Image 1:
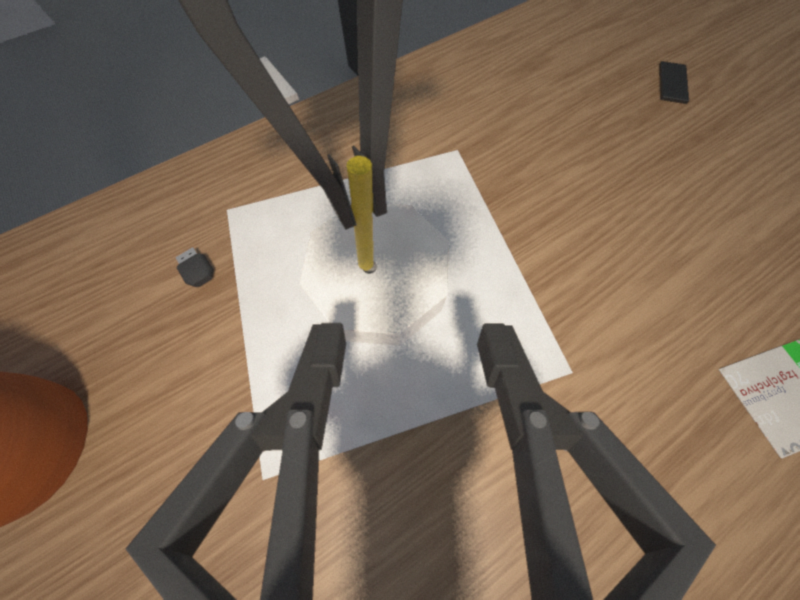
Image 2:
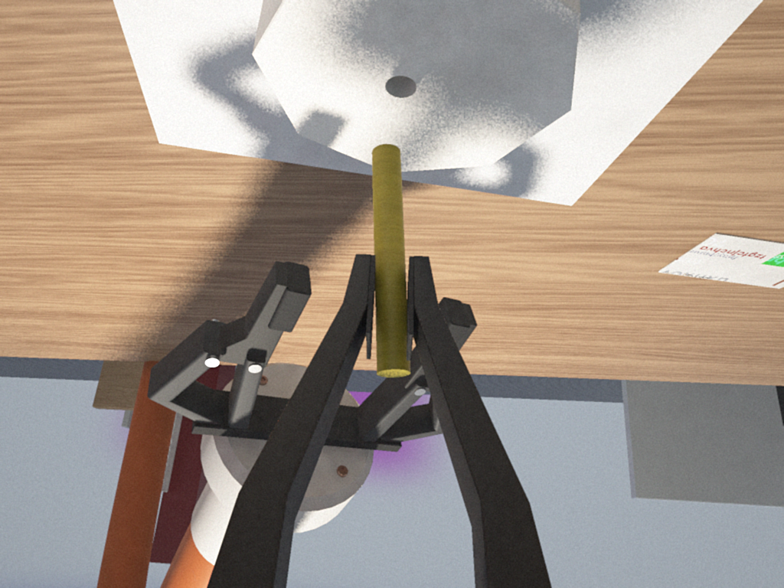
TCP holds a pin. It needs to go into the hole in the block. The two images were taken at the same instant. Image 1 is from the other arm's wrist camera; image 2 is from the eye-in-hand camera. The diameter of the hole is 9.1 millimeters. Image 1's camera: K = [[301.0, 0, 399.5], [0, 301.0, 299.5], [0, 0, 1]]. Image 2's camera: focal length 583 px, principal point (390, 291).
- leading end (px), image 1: (365, 263)
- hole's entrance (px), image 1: (369, 266)
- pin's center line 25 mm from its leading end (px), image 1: (363, 235)
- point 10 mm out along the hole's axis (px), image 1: (367, 258)
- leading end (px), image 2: (386, 152)
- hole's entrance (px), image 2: (400, 87)
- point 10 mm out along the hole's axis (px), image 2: (398, 115)
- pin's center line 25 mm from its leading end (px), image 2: (388, 230)
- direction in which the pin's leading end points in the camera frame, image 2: [-0.03, -0.93, 0.37]
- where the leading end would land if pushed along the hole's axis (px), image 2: (390, 101)
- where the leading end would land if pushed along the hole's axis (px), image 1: (369, 278)
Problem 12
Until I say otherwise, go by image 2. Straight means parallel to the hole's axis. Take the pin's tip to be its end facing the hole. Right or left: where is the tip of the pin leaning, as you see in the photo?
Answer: left
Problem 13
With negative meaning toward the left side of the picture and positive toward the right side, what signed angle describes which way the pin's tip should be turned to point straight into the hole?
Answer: +5°
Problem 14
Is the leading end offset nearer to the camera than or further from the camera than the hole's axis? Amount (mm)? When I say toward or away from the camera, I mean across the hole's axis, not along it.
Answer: 7 mm further
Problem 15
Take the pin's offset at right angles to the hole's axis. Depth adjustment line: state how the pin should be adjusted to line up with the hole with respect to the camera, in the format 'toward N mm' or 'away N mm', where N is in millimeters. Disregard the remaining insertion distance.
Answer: toward 7 mm
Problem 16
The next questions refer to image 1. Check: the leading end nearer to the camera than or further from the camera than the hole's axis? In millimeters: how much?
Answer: 7 mm nearer
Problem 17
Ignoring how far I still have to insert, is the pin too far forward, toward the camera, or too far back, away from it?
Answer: It's too far forward.
